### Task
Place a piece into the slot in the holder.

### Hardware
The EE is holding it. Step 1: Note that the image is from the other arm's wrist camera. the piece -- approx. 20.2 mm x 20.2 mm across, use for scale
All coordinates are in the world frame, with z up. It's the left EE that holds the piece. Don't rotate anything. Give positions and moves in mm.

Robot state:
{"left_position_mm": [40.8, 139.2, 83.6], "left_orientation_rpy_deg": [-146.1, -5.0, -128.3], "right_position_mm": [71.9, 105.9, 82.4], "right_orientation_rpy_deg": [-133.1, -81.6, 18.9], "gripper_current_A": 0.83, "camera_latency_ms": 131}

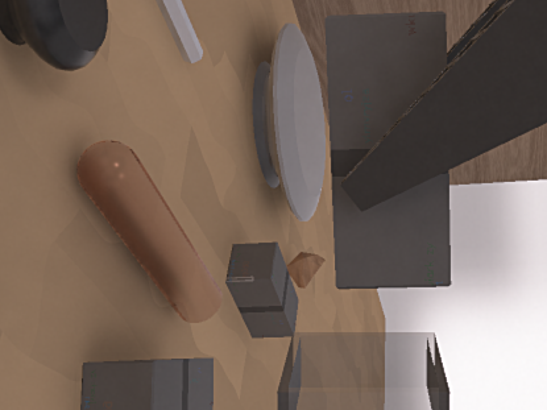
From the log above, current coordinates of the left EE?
[40.8, 139.2, 83.6]
